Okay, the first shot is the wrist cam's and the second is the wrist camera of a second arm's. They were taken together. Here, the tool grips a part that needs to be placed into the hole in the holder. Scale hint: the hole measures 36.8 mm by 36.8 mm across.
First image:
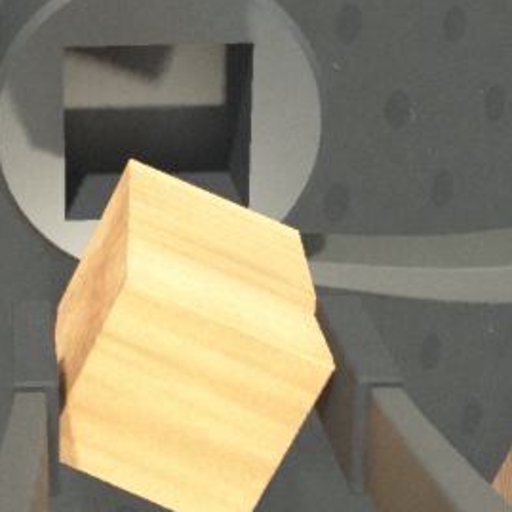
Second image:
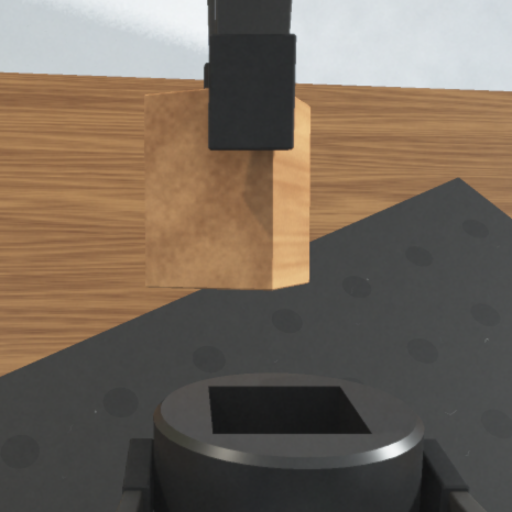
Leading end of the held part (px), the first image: (175, 268)
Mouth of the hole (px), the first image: (157, 133)
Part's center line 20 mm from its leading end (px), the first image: (178, 324)
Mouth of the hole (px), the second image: (282, 407)
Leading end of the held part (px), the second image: (230, 285)
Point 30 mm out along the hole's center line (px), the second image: (285, 292)
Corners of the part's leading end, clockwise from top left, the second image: (145, 287), (197, 280), (309, 283), (272, 290)
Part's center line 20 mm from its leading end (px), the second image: (230, 204)
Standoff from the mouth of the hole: 32 mm
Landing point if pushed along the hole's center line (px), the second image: (229, 407)
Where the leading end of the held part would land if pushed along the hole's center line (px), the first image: (154, 196)
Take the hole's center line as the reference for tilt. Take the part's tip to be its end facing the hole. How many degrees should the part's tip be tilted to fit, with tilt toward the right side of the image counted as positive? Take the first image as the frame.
-6°
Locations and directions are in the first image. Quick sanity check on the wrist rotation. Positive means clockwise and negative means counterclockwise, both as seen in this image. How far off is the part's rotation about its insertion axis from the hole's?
24°
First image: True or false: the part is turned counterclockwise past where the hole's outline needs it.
False
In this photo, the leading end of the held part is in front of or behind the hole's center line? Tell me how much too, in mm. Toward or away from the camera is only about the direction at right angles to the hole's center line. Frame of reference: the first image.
13 mm behind
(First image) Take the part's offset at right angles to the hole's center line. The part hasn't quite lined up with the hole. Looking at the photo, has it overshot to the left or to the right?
It has overshot to the left.
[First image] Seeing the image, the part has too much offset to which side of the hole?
The left
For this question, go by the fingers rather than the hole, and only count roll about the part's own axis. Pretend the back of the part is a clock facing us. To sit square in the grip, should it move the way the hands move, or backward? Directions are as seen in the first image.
It should move backward, 24°.
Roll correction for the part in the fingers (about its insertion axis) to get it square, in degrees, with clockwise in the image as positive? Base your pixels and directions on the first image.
-24°
